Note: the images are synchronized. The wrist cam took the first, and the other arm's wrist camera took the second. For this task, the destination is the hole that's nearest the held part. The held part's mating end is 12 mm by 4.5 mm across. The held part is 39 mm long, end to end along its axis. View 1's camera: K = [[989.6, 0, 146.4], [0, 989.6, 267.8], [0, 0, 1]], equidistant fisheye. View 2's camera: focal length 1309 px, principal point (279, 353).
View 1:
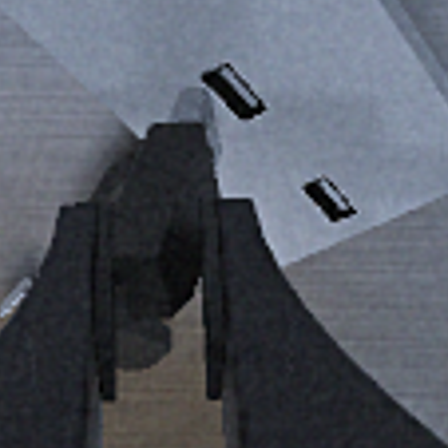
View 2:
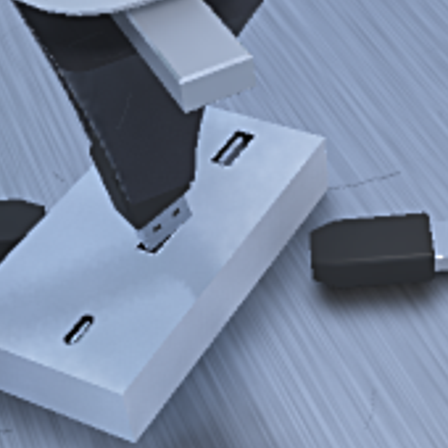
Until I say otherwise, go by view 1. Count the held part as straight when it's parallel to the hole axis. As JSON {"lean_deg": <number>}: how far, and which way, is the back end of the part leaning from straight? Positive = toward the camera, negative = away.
{"lean_deg": 12}
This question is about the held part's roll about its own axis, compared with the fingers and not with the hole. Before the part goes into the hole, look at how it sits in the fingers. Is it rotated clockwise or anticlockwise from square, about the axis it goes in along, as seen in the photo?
It's rotated anticlockwise from square.
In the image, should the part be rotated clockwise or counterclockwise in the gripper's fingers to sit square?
clockwise
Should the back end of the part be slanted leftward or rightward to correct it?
It should be slanted rightward.
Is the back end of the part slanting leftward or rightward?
It slants leftward.
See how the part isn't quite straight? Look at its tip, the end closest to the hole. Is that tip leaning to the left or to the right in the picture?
Right
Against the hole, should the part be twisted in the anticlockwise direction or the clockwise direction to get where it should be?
anticlockwise
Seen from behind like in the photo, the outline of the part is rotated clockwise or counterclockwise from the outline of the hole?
clockwise
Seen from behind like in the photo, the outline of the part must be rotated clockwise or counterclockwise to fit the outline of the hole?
counterclockwise
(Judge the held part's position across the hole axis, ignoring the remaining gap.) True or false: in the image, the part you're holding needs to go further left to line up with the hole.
False
